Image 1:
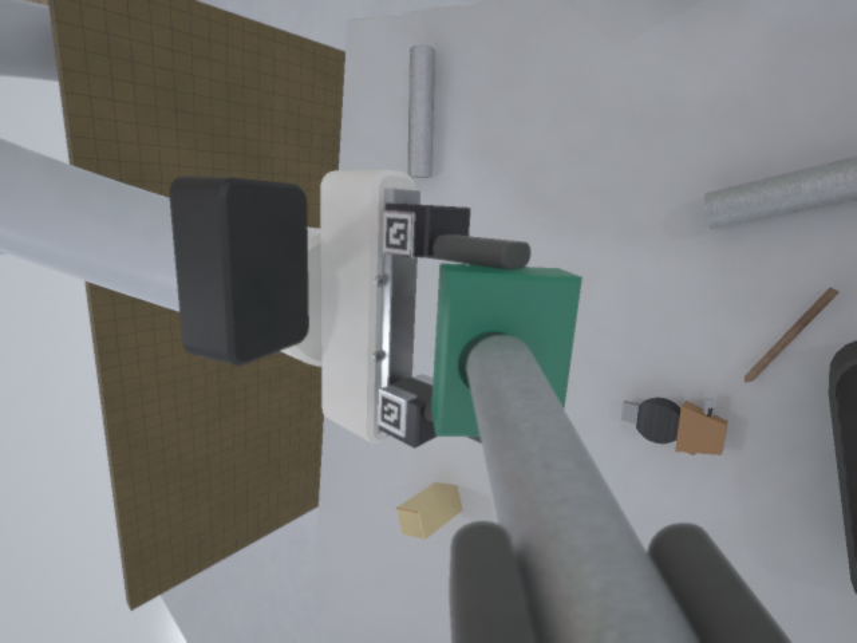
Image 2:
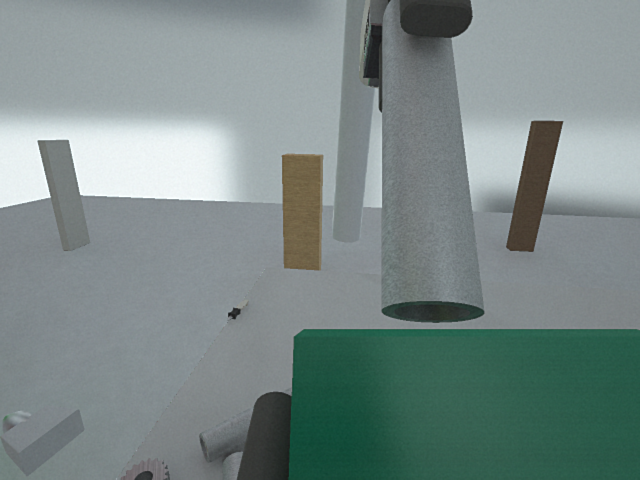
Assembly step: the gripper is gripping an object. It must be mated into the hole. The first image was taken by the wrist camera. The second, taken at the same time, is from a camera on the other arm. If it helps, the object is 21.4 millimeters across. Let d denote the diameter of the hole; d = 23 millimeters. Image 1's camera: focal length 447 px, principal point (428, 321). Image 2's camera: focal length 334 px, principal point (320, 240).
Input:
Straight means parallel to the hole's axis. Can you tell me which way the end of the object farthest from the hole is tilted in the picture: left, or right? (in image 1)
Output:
Left
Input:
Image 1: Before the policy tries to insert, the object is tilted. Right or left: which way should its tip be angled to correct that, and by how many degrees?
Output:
Left, 3 degrees
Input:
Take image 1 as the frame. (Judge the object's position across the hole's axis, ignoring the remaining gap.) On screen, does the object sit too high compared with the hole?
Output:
Yes
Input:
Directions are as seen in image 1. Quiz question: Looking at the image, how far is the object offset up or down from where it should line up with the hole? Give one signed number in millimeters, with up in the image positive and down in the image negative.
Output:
+2 mm
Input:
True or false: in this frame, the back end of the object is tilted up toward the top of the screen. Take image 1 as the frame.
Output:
False
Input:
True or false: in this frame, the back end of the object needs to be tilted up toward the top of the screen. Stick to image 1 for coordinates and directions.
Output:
True
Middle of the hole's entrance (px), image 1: (491, 364)
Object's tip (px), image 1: (500, 366)
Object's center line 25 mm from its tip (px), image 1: (515, 405)
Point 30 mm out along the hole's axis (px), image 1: (514, 402)
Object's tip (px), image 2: (430, 313)
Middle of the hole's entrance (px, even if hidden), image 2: (446, 345)
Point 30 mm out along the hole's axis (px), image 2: (425, 220)
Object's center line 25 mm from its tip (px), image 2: (425, 213)
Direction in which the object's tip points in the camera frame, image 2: [-0.08, 0.91, -0.41]
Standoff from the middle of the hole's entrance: 7 mm
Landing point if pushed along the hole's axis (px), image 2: (435, 346)
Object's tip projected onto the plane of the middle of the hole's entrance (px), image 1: (495, 359)
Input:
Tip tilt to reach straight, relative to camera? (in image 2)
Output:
2° toward the camera.
